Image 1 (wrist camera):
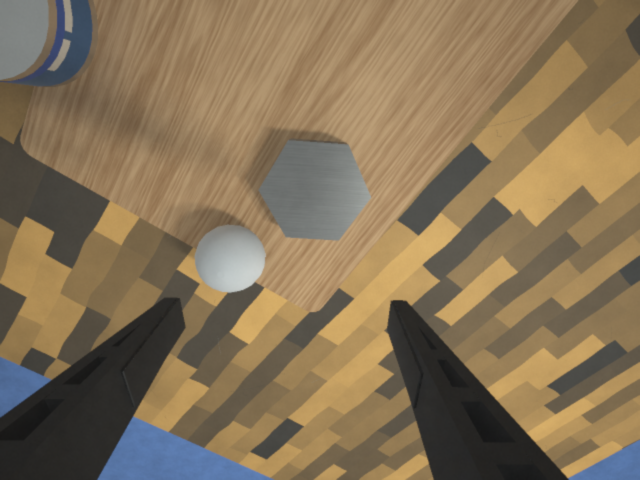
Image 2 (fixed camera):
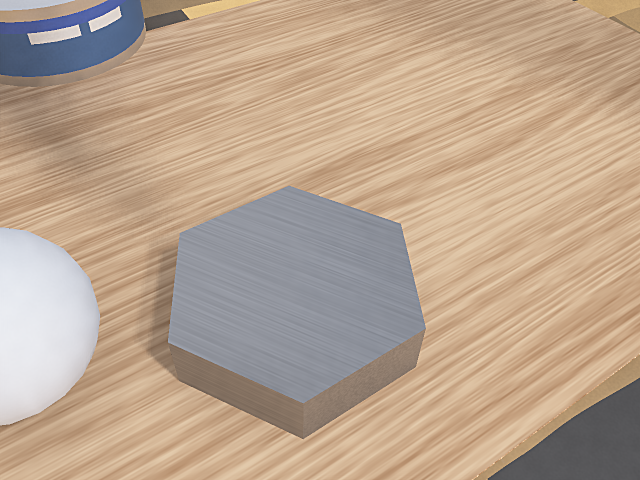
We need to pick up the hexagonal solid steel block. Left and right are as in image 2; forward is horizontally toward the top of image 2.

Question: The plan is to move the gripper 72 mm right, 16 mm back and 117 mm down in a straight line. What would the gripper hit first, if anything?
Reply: The hexagonal solid steel block
